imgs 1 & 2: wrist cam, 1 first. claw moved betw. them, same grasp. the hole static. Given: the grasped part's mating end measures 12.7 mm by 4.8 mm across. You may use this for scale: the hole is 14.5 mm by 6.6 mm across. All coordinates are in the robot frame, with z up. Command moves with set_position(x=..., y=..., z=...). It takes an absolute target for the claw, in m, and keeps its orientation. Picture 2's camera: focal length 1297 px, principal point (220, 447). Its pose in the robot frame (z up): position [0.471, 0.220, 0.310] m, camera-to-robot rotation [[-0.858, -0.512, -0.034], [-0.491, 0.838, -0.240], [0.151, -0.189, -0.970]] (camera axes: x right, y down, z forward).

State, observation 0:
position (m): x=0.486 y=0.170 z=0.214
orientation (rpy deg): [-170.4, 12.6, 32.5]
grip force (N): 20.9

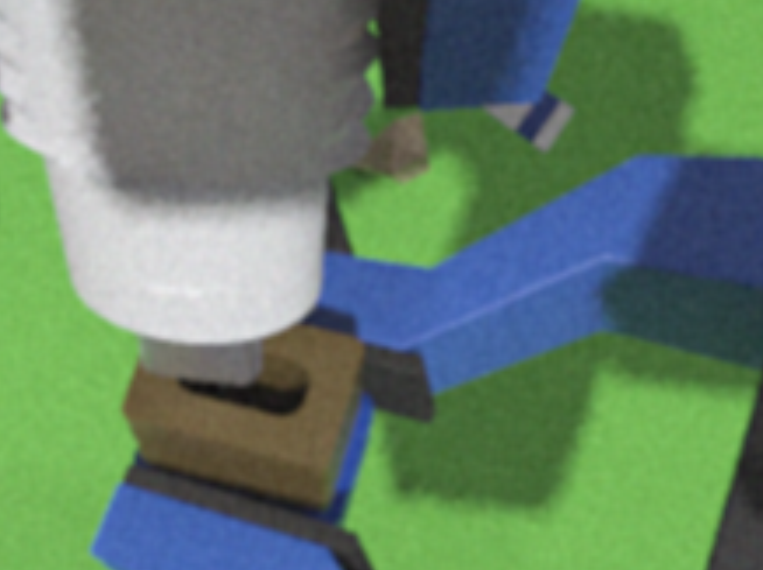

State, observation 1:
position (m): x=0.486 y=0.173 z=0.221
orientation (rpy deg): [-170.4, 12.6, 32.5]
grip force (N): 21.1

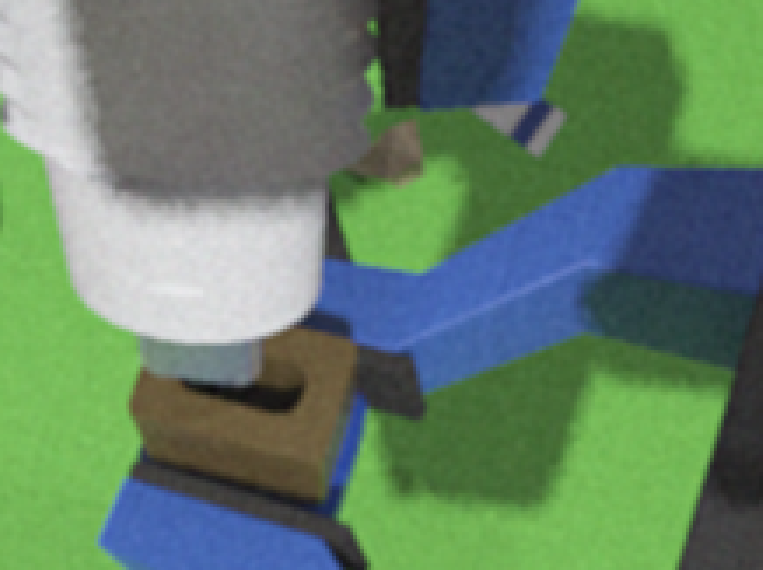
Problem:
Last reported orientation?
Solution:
[-170.4, 12.6, 32.5]
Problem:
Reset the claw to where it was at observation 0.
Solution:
set_position(x=0.486, y=0.170, z=0.214)
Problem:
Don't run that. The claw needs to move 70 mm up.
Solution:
set_position(x=0.486, y=0.173, z=0.291)
